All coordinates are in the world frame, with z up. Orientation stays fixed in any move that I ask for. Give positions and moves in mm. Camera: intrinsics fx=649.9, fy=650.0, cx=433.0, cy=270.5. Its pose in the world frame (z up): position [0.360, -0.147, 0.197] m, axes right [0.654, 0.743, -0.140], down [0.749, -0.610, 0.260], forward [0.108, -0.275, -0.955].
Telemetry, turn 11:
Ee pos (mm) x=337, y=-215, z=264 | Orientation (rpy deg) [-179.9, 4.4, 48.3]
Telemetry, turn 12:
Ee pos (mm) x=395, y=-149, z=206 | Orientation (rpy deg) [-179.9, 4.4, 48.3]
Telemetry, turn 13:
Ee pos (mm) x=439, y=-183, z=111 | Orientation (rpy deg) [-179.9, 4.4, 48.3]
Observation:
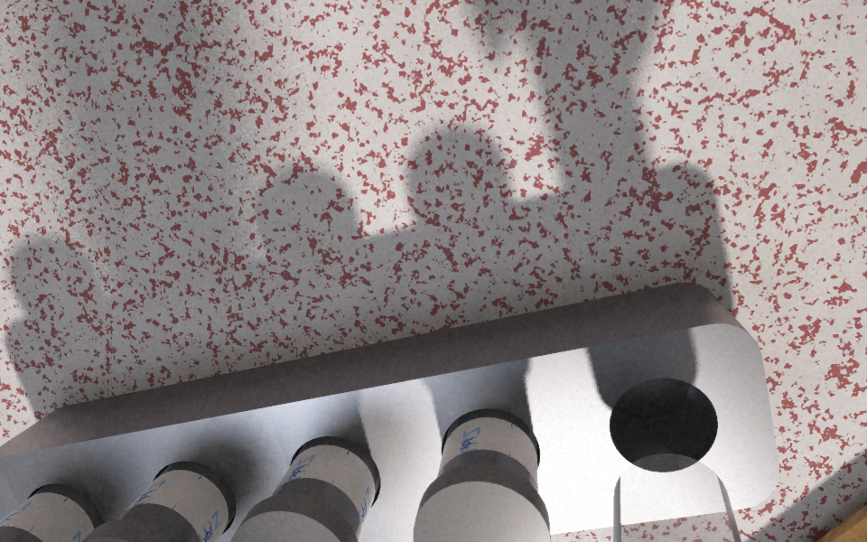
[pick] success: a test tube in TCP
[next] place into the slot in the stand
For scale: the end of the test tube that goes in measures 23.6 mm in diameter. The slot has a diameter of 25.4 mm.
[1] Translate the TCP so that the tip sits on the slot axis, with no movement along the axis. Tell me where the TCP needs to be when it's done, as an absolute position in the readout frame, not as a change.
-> x=435, y=-177, z=111
